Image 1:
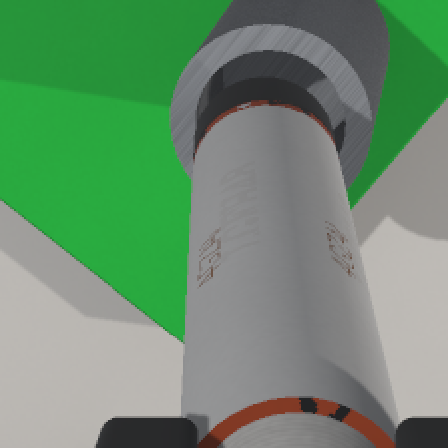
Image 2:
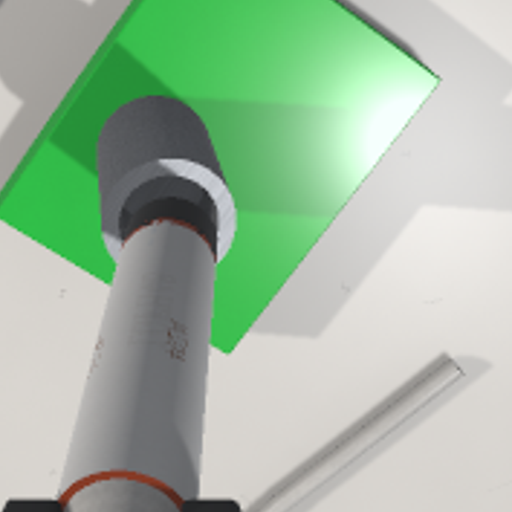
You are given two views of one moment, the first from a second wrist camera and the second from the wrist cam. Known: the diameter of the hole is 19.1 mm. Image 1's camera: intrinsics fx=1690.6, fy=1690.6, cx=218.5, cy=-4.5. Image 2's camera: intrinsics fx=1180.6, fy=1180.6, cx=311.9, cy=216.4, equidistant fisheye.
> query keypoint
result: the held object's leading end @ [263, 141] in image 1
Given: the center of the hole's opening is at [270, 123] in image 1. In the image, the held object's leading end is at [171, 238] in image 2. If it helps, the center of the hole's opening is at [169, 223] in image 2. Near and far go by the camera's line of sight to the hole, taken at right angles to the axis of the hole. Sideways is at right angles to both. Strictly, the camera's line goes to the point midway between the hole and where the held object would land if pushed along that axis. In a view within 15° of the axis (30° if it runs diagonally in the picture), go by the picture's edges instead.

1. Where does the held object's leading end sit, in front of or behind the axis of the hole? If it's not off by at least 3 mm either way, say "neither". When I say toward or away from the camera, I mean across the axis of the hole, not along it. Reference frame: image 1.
neither
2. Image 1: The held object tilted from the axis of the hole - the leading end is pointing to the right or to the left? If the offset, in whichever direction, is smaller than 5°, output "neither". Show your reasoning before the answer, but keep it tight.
Leading end at [263, 141]
50 mm back along its center line: [277, 298]
If it were straight, that would be at [197, 292]
The difference has a component of 75.5 px to the right
At about 10.78 px/mm, that's 75.5 / 10.78 = 7.0 mm
Its tail end leans asin(7.0 / 50) = 8° that way, so its leading end points to the left
Answer: Left
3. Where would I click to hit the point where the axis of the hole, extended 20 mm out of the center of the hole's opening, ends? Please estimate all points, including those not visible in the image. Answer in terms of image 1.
[249, 170]
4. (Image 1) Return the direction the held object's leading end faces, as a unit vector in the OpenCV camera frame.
[0.00, -0.21, 0.98]
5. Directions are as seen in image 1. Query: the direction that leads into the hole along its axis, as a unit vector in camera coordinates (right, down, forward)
[0.15, -0.20, 0.97]
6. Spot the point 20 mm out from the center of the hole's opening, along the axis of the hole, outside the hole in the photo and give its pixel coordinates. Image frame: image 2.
[178, 265]
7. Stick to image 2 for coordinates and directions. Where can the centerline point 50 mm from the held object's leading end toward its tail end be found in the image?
[149, 370]
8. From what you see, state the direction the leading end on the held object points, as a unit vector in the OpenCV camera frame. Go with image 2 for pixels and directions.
[-0.04, -0.37, 0.93]
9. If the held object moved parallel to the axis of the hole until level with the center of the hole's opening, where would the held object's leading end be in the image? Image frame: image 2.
[168, 222]
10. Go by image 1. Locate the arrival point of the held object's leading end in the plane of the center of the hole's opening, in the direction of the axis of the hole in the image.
[271, 124]
